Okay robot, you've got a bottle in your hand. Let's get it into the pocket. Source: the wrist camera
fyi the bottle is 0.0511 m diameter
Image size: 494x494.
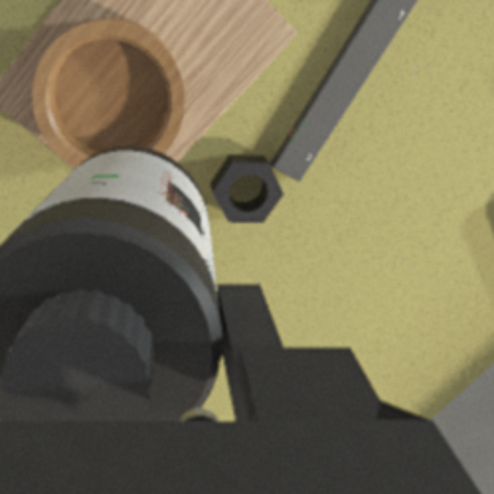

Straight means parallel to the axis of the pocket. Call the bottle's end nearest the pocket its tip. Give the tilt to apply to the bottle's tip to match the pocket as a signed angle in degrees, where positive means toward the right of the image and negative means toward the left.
-3.3°
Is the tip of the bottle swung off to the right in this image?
Yes.
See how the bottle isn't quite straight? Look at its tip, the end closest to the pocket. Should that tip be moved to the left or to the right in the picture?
Left
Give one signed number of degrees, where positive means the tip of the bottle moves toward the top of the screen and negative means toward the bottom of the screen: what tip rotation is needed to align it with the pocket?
5.1
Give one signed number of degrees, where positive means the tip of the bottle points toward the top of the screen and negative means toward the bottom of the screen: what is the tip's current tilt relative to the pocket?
-5.1
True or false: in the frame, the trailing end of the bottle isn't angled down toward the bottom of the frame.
True
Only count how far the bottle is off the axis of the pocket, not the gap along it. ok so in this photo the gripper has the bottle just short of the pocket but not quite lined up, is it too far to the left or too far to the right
too far to the right
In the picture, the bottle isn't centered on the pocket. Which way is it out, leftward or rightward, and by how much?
Rightward, 12.3 mm
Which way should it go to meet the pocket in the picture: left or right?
Left
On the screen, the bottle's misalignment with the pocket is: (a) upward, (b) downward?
(b) downward
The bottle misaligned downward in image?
Yes
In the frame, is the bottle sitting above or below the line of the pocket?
Below
